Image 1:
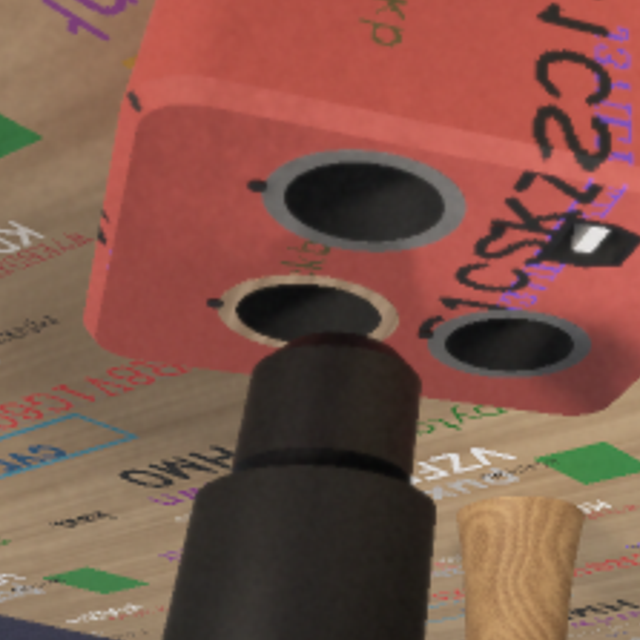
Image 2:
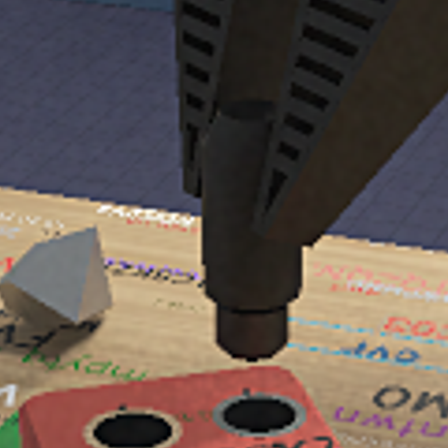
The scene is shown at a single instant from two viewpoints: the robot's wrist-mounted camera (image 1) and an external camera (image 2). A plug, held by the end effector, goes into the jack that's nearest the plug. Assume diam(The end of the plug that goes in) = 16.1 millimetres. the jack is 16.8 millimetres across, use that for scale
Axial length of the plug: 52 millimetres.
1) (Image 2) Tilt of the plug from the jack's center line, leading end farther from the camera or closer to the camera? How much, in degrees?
Closer, 1 deg
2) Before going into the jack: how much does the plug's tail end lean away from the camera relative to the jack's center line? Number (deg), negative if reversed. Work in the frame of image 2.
1
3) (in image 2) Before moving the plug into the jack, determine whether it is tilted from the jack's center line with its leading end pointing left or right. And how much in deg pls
Left, 1 deg
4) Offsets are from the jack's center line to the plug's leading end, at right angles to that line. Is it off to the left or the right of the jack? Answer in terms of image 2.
left
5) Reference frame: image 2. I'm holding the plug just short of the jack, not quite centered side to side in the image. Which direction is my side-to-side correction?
Rightward.
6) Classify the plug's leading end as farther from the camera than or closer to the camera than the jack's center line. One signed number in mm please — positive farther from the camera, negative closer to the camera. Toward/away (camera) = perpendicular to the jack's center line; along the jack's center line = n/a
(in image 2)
-0.6
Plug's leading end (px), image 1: (341, 357)
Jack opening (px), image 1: (365, 203)
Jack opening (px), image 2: (259, 415)
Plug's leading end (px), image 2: (251, 350)
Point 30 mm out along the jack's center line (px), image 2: (258, 288)
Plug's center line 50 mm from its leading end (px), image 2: (253, 121)
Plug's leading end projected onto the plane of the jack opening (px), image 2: (252, 416)
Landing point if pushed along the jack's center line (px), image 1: (363, 211)
